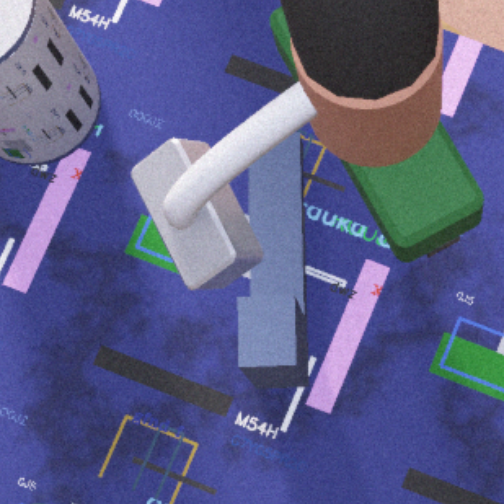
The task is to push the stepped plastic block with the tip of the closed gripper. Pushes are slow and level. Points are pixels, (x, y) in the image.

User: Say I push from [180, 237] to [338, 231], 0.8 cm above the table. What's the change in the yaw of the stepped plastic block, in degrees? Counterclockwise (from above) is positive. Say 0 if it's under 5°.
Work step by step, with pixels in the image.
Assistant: In the image, it goes mostly right.
The center of mass is at [276, 290]. Projected to the push's height, it's at [279, 296].
The push's line passes above the center of mass.
Pushing right, above the center of mass, turns it clockwise.
Answer: -45
